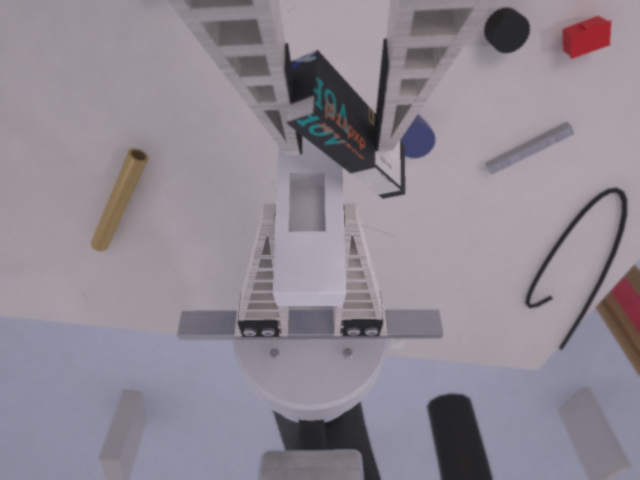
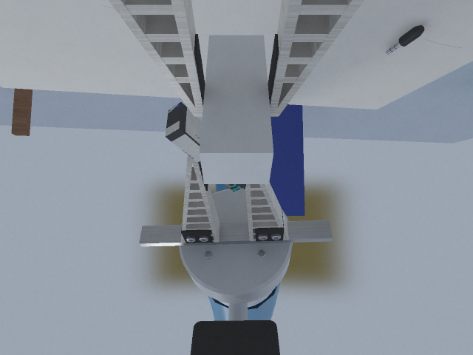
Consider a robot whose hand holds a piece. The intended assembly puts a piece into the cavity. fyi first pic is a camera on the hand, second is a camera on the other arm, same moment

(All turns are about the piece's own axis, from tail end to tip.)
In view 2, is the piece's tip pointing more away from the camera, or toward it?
toward
